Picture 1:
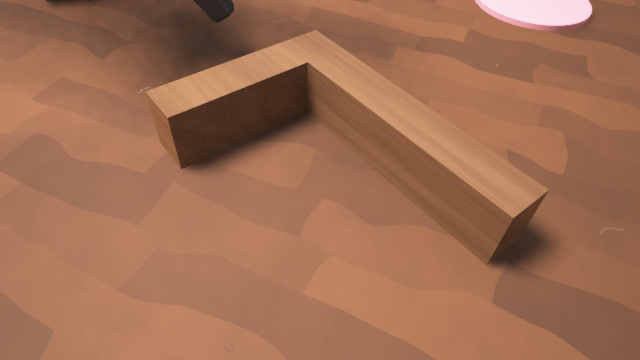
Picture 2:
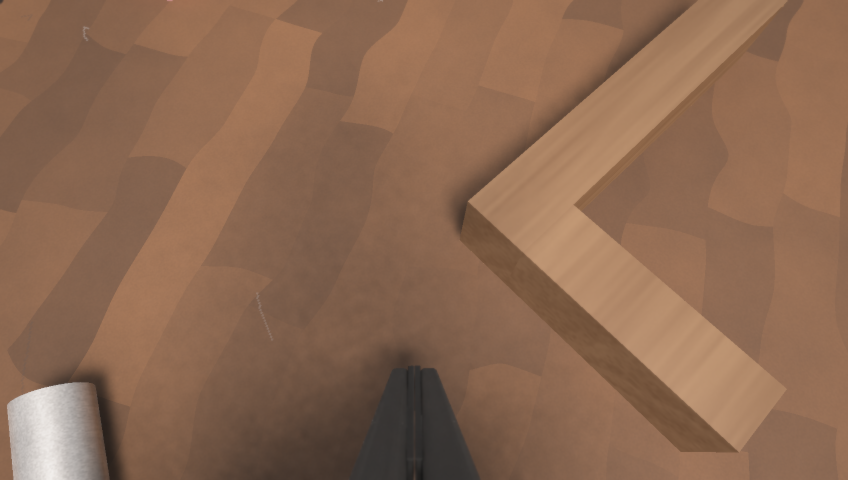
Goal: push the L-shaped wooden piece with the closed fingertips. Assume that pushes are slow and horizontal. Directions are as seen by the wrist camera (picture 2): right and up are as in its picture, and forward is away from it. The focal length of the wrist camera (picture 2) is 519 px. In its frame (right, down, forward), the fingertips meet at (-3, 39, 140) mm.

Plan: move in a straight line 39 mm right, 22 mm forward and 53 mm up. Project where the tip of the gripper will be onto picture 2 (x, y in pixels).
(540, 195)

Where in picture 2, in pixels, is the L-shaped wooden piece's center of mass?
(626, 183)

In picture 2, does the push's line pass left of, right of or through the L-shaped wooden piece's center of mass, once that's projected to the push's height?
Left of it

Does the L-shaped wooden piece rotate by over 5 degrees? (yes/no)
yes

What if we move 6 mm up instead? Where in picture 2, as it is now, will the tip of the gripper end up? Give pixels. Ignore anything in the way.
(414, 364)

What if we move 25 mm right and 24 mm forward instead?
(493, 364)

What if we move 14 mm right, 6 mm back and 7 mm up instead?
(469, 366)

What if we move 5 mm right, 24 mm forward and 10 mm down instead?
(432, 397)

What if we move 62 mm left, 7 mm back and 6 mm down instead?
(173, 417)
